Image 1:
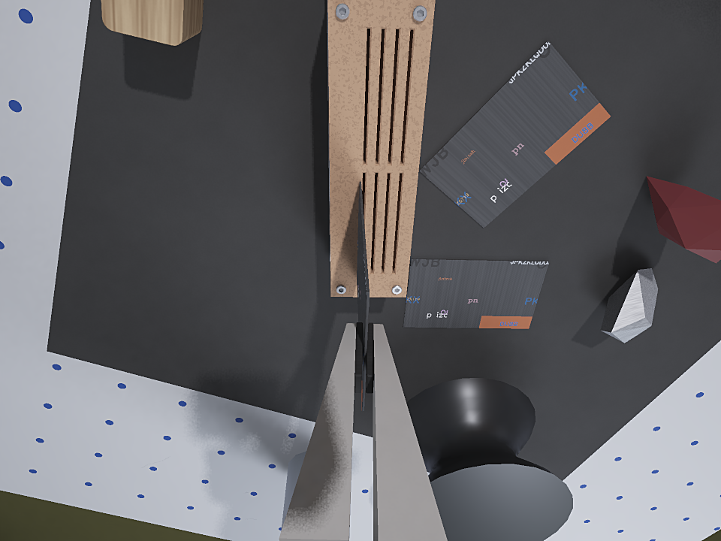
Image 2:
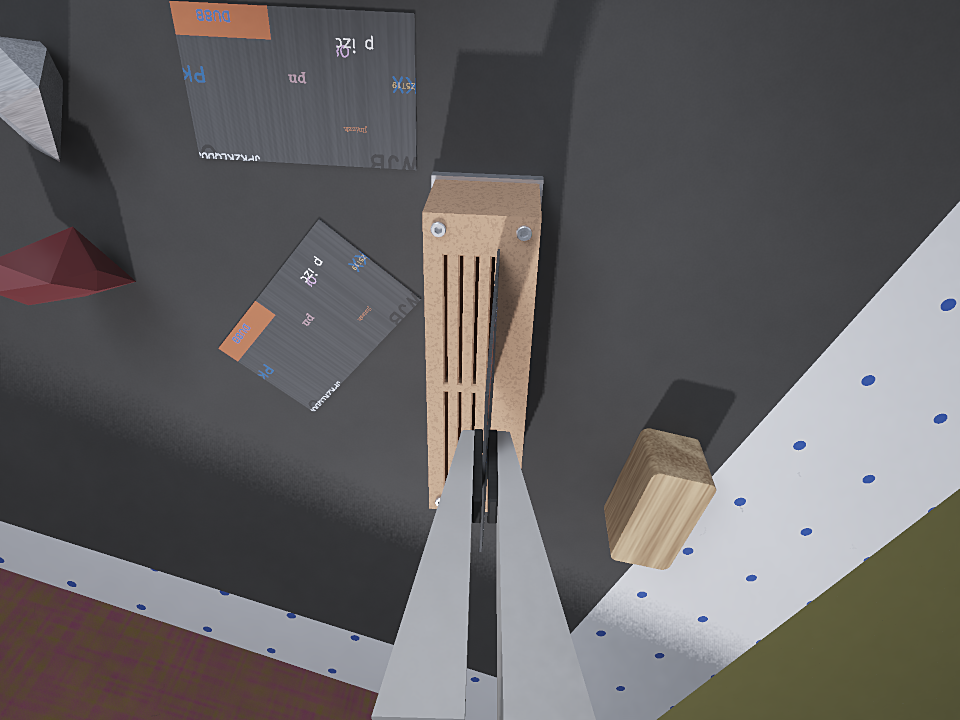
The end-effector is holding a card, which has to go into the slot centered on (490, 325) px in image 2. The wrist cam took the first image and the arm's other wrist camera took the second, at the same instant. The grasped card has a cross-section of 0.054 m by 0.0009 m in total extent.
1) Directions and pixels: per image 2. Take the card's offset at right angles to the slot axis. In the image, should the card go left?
Yes

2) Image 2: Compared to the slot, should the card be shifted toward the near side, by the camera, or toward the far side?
Toward the far side, 3.7 mm.

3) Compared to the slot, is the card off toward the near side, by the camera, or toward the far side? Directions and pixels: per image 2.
Toward the near side, 3.7 mm.
